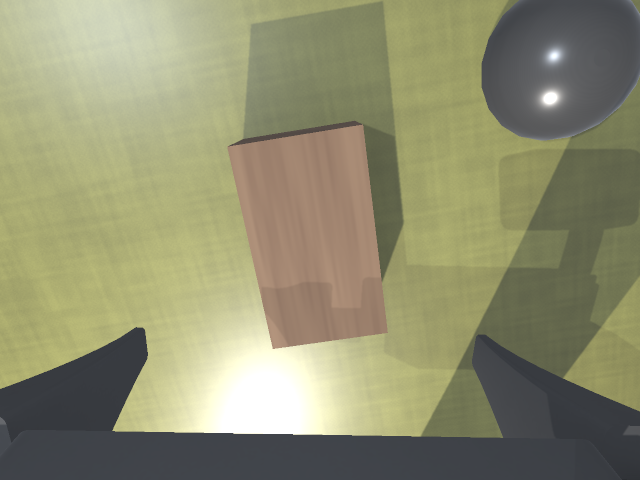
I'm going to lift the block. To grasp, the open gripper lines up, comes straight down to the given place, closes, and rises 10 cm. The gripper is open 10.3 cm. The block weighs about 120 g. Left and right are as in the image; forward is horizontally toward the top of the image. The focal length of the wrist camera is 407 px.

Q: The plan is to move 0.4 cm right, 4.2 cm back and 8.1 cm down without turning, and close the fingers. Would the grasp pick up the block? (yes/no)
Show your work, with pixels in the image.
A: Open fingertips: (224, 325) and (416, 329)
Their height above the table: 1.6 cm
Way in: clear.
The fingers overlap it by 2.2 cm from their tips.
They meet a corner or a slope.
That's too steep for friction to hold.
Answer: no

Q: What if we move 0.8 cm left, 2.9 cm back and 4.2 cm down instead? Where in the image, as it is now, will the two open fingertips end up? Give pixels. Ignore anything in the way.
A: (174, 346) and (412, 350)

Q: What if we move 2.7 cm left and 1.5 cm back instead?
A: (68, 382) and (385, 388)

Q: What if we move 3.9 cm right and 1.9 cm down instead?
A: (277, 312) and (563, 318)

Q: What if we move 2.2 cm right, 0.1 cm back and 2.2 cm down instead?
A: (231, 311) and (511, 317)

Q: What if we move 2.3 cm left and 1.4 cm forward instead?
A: (64, 302) and (405, 309)

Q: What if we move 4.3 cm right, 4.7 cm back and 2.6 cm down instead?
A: (292, 404) and (540, 409)

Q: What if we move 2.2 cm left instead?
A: (76, 342) and (404, 349)

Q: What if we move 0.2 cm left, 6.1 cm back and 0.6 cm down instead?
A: (169, 473) and (443, 478)
